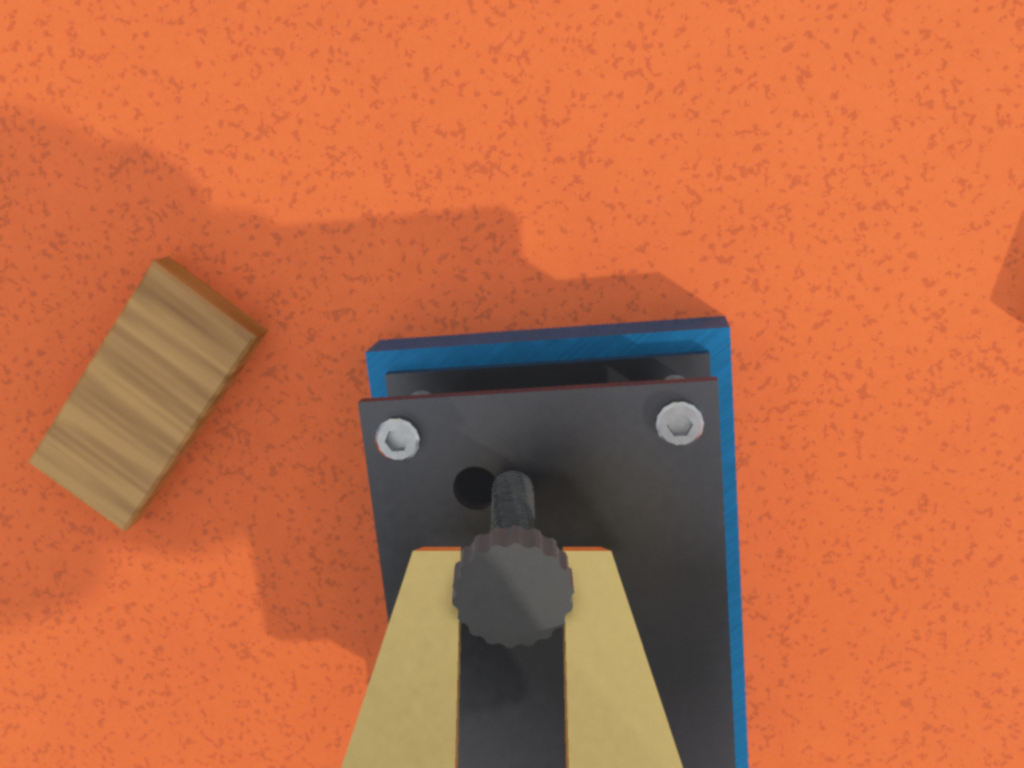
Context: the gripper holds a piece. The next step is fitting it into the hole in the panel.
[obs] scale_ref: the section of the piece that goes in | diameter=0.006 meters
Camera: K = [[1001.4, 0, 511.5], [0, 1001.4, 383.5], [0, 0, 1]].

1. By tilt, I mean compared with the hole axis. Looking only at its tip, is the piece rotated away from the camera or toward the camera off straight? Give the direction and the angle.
Toward the camera, 4°
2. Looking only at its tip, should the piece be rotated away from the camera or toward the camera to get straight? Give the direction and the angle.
Away from the camera, 4°
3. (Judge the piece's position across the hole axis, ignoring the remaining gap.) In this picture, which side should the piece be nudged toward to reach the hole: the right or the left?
It should be nudged toward the left.
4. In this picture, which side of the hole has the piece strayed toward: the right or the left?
It has strayed toward the right.
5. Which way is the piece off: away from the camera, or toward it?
toward
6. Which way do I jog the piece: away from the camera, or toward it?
away
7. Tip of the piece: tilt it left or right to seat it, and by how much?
Right by 9°
